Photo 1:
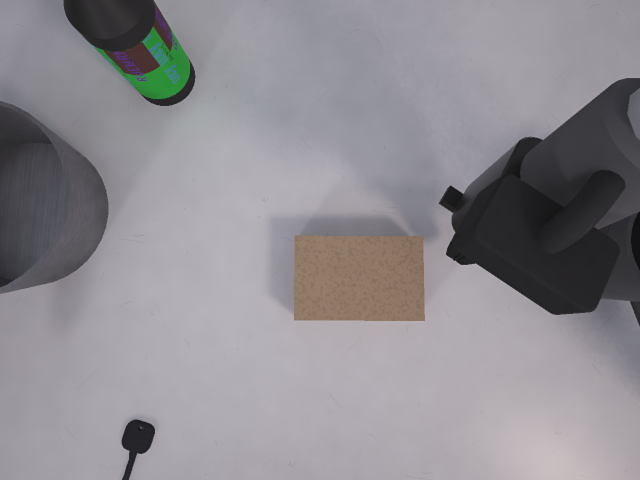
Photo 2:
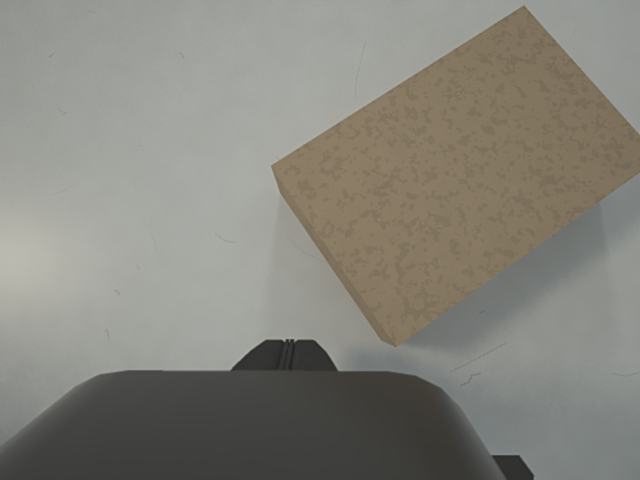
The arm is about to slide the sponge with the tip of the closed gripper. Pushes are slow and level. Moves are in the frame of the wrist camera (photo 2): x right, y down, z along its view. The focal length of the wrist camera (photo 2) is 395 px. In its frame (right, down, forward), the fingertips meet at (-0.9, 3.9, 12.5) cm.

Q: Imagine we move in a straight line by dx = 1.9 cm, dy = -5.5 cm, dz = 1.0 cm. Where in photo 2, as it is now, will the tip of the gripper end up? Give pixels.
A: (346, 192)

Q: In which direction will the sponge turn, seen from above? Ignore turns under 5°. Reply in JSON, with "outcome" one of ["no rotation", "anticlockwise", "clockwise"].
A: {"outcome": "clockwise"}
